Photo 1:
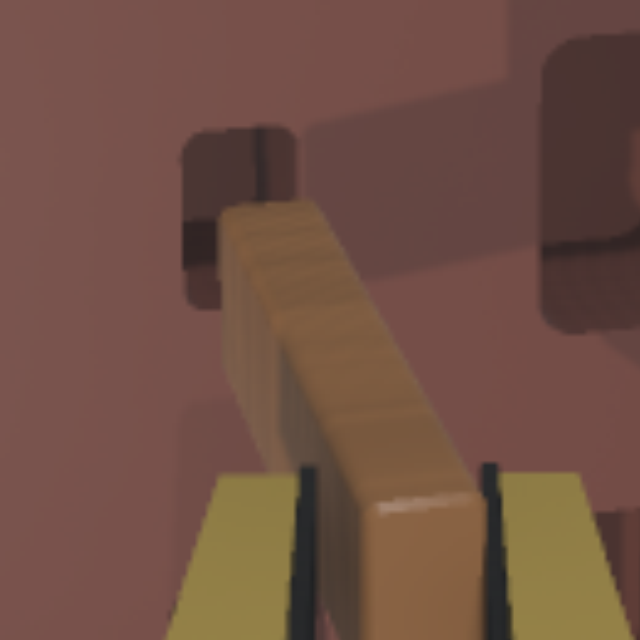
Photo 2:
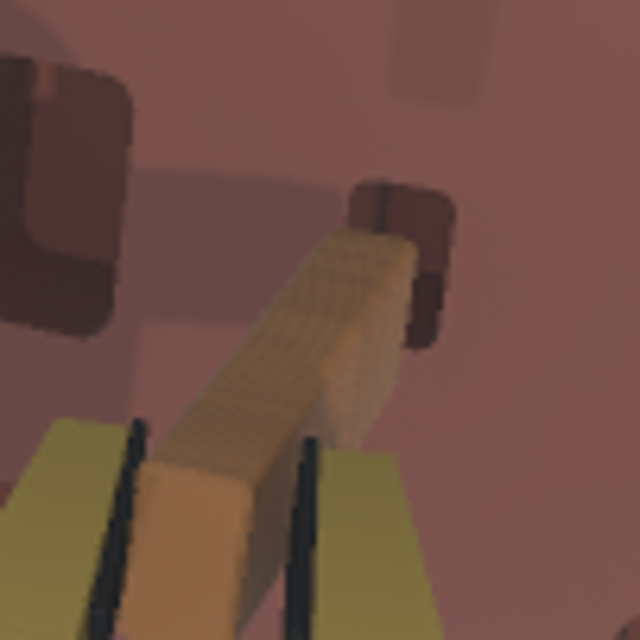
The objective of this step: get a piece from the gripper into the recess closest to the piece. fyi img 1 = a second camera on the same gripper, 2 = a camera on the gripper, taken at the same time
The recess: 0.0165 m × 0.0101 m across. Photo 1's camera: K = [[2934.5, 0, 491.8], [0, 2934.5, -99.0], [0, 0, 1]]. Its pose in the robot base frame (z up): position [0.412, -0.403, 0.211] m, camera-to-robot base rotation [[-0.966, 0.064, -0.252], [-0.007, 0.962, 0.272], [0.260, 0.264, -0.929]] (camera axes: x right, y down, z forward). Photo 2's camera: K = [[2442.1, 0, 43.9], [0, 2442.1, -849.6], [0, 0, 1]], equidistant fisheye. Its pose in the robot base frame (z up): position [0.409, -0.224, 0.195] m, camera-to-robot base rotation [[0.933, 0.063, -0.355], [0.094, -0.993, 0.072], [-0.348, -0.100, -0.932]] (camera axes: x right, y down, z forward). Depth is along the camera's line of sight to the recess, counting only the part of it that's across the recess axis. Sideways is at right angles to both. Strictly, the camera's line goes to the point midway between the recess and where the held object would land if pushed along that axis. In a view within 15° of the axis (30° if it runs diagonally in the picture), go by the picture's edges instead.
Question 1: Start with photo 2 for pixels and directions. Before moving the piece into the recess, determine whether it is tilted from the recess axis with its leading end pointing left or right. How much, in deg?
0.1° left
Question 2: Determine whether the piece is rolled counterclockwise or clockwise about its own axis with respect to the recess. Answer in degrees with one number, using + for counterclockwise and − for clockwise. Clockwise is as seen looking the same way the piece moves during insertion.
0.0
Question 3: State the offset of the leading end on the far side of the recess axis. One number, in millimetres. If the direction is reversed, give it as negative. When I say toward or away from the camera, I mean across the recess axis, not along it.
-0.6
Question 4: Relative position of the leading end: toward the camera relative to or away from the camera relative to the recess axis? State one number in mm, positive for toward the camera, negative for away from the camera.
0.6
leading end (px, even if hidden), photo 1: [270, 284]
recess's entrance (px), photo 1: [241, 218]
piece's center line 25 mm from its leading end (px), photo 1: [334, 415]
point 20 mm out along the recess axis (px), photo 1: [286, 310]
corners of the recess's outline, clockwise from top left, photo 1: [180, 133], [298, 123], [300, 302], [184, 313]
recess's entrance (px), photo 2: [394, 265]
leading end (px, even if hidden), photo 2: [362, 306]
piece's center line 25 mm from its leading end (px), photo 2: [289, 412]
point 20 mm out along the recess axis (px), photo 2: [343, 341]
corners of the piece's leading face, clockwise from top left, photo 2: [332, 229], [413, 243], [393, 382], [313, 367]
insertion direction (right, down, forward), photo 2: [0.35, 0.10, 0.93]
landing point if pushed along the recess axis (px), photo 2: [395, 259]
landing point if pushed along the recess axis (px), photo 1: [241, 226]
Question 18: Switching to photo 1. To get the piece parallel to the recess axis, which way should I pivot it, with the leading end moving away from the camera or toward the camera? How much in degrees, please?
0.0°
